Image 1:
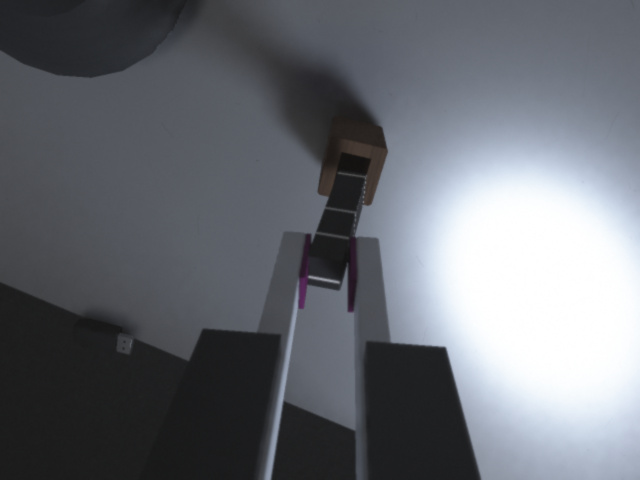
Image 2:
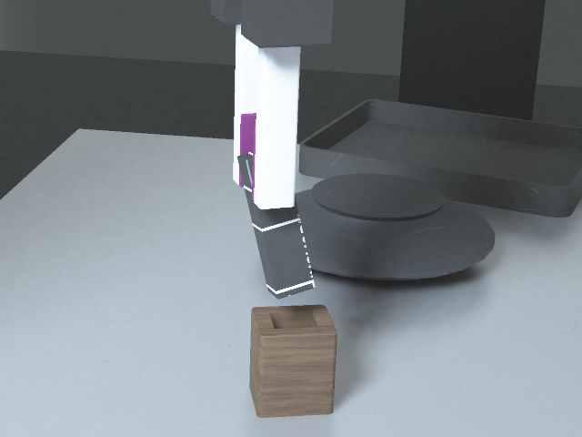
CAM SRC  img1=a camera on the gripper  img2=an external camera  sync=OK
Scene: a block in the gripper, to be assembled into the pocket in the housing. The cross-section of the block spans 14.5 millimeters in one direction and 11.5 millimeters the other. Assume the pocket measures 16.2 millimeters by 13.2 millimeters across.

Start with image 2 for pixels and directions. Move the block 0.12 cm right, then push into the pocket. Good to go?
Not yet. Swing the block's rear end 14° right and 5° towards the camera, pivoting on its tip. Twist it 10° clockwise, as seen from its rear end. Then make that move, and slide it straight in.
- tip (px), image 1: [351, 185]
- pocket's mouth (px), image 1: [351, 172]
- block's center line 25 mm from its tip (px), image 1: [339, 223]
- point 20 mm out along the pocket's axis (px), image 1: [352, 191]
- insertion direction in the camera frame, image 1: [0.05, -0.47, 0.88]
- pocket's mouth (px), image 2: [293, 319]
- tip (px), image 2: [291, 290]
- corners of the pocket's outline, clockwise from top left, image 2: [269, 313], [312, 311], [318, 327], [274, 328]
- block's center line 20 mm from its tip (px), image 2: [279, 238]
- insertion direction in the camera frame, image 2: [-0.04, 0.94, 0.35]
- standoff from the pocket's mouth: 1.21 cm
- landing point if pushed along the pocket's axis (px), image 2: [290, 320]
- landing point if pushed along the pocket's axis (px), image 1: [351, 175]

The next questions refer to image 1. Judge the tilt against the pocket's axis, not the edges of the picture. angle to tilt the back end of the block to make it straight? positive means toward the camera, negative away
+11°

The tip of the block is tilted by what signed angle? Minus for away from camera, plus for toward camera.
+11°
